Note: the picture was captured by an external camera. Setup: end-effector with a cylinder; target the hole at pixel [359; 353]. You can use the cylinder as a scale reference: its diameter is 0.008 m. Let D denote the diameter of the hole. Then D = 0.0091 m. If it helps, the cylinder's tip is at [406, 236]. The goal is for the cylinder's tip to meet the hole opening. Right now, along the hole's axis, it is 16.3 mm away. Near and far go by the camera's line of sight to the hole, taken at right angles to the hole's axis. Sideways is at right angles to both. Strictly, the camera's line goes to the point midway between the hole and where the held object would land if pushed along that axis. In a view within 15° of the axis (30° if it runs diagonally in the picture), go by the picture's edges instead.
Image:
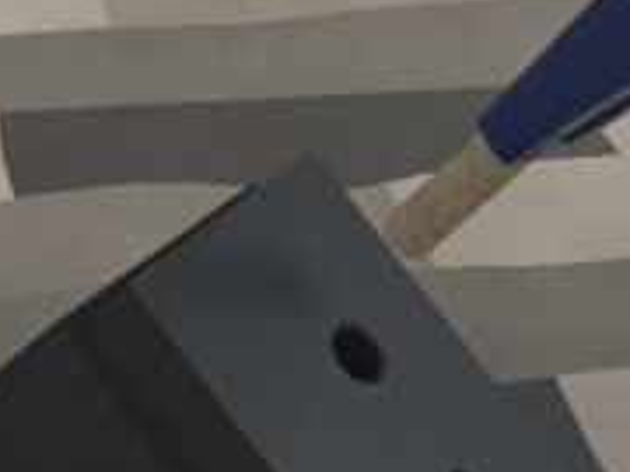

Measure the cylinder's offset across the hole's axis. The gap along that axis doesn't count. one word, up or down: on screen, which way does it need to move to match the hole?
down

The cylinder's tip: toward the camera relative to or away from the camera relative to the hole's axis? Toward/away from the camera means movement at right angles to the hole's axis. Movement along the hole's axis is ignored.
away

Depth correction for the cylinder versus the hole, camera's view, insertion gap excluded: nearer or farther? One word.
nearer

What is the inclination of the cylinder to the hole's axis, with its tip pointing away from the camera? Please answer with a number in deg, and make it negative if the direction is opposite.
2

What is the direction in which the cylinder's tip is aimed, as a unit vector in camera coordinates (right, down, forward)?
[-0.46, 0.55, 0.70]

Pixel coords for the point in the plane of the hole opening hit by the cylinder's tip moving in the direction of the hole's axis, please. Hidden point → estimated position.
[339, 287]
